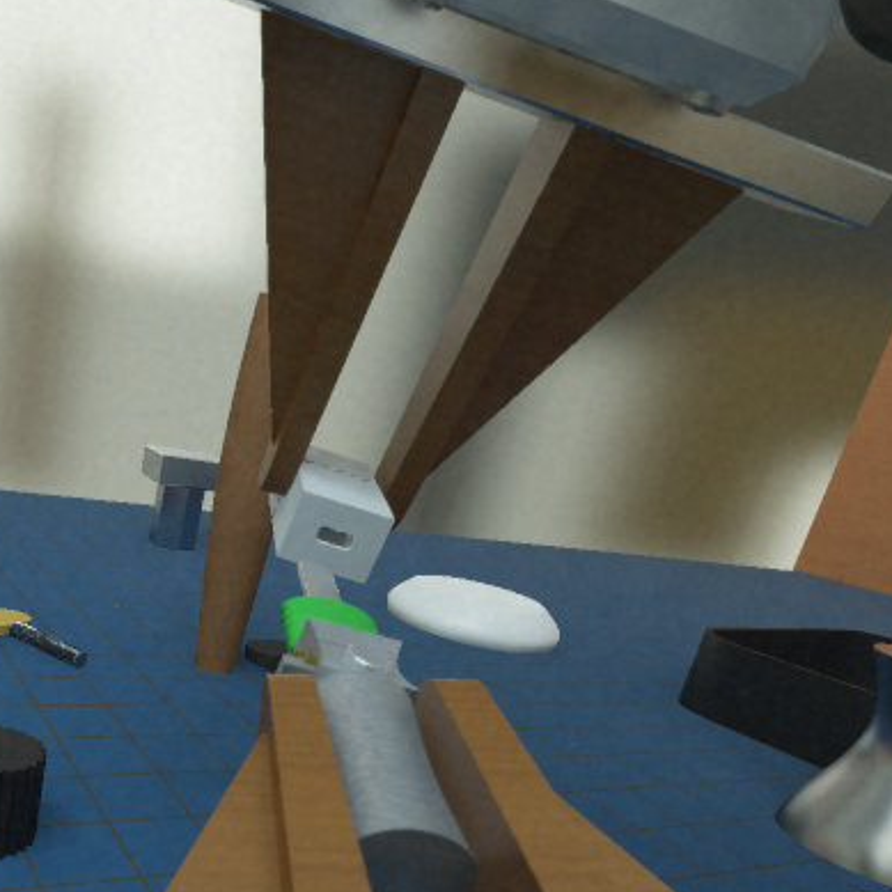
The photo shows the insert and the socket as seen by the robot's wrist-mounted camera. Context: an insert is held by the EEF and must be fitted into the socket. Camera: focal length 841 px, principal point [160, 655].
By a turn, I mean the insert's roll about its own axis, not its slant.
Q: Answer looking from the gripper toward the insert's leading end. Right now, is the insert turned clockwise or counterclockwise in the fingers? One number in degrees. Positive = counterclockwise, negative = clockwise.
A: -14.6
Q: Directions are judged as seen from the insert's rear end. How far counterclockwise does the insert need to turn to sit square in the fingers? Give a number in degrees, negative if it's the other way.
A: 14.6
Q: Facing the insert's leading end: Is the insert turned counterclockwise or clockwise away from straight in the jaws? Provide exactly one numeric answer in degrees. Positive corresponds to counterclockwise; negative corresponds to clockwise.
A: 14.6
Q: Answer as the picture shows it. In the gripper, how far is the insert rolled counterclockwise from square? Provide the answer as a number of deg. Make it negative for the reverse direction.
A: -14.6
